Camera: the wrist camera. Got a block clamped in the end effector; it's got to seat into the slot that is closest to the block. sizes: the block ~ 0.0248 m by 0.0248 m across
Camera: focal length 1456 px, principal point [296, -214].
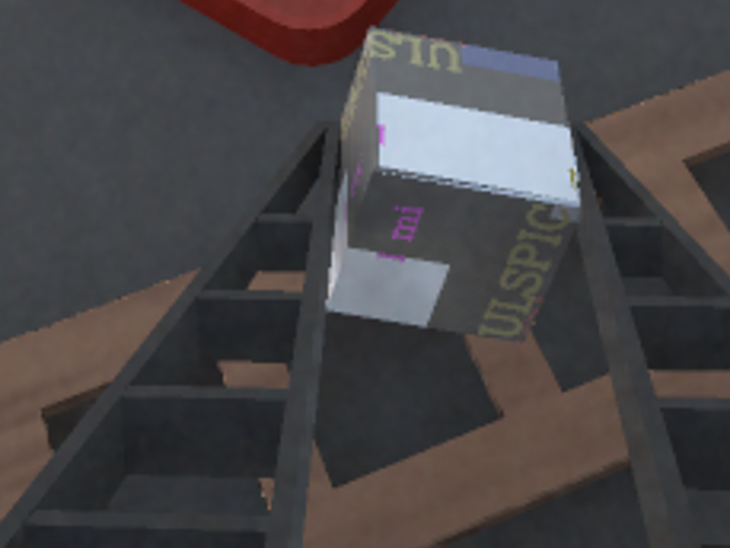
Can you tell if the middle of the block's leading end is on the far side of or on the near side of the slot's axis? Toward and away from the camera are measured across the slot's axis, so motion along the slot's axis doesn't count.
Far side
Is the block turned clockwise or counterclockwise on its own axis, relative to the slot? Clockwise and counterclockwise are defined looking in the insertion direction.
Clockwise
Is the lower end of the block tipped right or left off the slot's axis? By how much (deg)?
15° left
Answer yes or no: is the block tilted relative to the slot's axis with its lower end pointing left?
Yes
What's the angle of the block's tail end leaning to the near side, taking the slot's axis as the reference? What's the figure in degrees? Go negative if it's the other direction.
-13
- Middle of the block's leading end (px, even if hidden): [420, 249]
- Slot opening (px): [383, 367]
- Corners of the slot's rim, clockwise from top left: [268, 320], [428, 258], [505, 417], [333, 489]
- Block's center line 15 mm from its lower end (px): [450, 167]
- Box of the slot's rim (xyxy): [268, 258, 505, 489]
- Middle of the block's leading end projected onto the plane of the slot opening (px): [420, 349]
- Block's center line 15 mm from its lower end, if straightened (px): [419, 188]
